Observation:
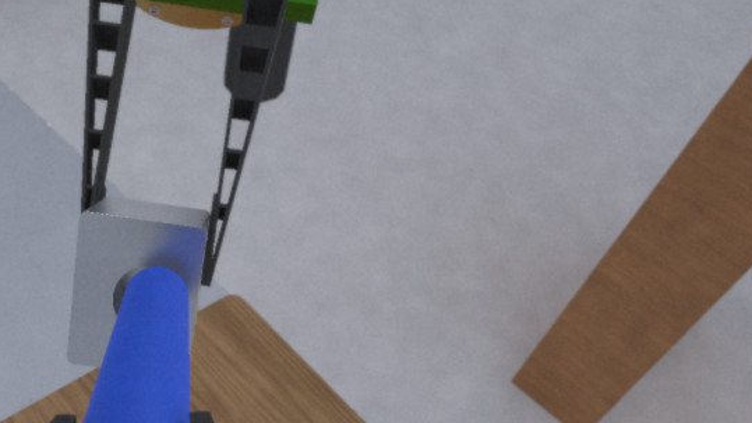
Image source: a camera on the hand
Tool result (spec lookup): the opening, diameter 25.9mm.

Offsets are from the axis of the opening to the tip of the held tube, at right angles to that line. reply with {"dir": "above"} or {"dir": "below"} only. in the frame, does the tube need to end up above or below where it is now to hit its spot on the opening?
{"dir": "below"}
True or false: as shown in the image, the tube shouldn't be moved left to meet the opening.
False
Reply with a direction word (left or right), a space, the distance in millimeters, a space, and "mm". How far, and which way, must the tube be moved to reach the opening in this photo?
left 4.3 mm
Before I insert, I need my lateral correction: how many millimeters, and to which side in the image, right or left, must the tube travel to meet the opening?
4.3 mm, left
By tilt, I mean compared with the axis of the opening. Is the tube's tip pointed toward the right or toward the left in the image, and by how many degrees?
Toward the left, 3°
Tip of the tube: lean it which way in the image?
Right
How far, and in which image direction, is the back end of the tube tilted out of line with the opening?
3° to the right
